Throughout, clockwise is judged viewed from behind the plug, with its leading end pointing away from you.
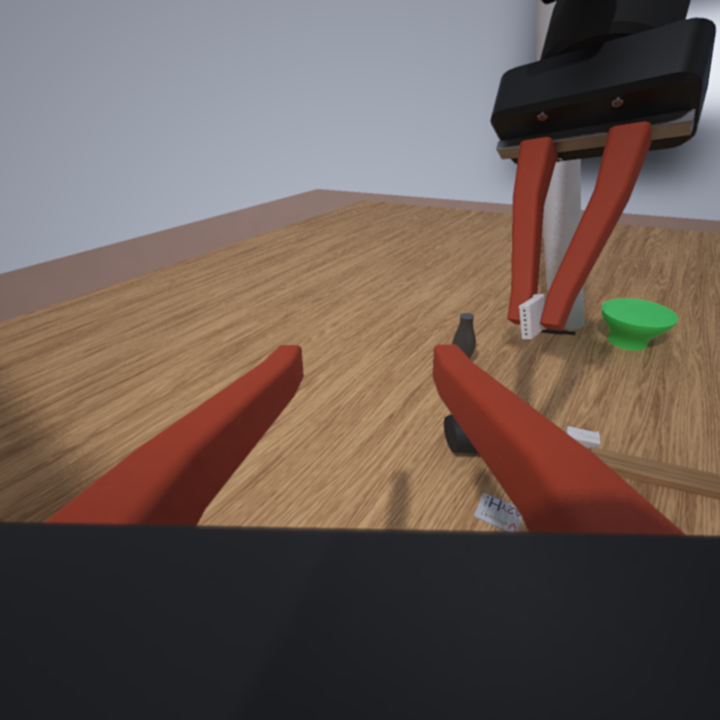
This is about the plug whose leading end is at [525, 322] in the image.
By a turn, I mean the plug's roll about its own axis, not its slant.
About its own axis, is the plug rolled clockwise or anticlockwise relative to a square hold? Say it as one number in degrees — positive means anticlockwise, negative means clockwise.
-9.6

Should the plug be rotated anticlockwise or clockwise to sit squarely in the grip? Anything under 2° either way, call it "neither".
anticlockwise
